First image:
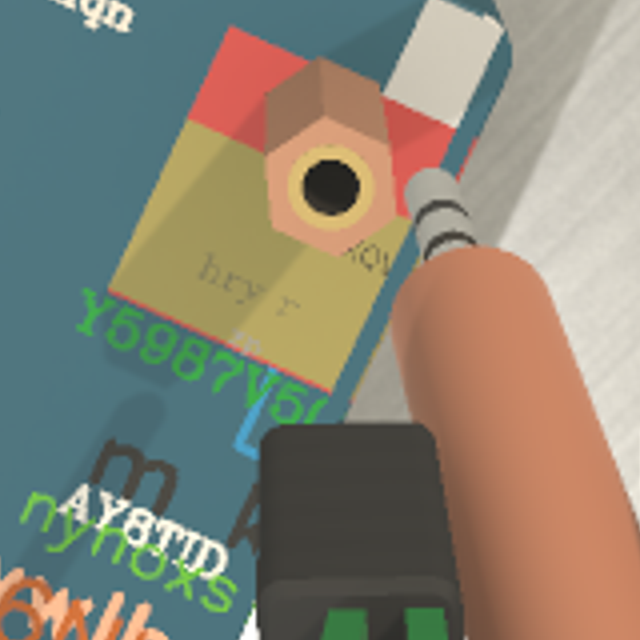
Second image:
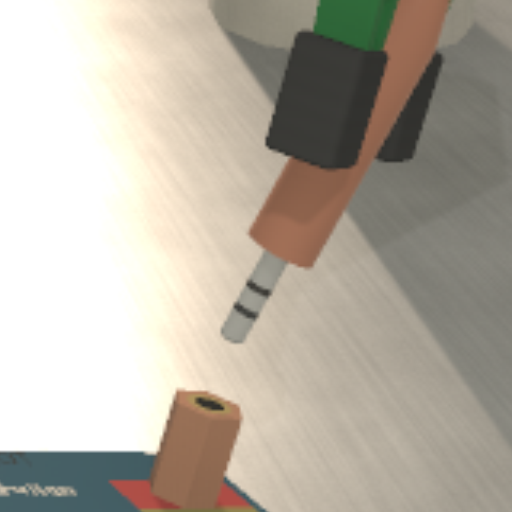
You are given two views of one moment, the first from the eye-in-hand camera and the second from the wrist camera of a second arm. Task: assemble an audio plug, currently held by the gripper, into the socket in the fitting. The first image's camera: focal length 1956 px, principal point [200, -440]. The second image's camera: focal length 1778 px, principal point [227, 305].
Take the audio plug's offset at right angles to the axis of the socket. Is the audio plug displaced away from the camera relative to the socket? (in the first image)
No

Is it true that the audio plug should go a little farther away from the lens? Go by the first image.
Yes

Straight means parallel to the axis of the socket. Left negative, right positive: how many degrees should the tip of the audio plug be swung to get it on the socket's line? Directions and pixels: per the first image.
4°

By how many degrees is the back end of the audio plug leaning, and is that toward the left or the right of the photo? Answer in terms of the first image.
4°, toward the right.

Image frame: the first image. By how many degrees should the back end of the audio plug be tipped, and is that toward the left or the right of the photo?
4°, toward the left.

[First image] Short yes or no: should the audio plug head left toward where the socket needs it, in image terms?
Yes

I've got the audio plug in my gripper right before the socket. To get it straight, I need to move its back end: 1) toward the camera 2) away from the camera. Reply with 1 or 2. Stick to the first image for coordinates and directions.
1
